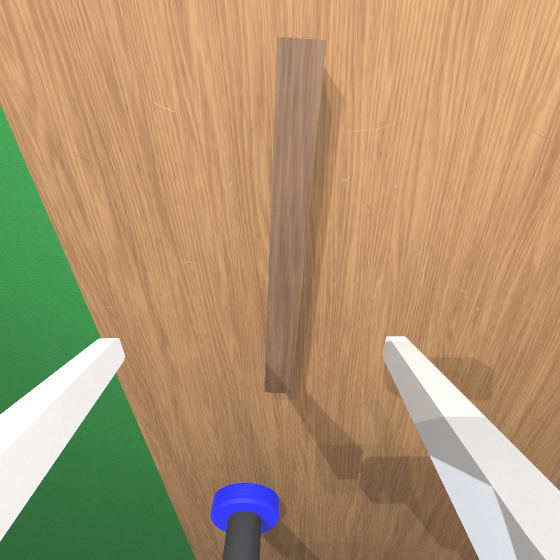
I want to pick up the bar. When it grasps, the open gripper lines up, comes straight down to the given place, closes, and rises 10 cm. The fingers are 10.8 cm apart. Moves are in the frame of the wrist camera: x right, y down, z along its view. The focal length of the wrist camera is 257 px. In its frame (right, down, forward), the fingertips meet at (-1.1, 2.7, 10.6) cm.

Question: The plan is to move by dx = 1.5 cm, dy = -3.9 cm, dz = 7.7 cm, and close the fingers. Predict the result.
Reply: It's held firmly, and lifts cleanly.

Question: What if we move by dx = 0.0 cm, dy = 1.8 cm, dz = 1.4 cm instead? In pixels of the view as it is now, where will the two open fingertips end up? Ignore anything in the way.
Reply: (140, 377) and (372, 375)

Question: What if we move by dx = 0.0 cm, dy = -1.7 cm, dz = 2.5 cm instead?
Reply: (153, 301) and (364, 300)
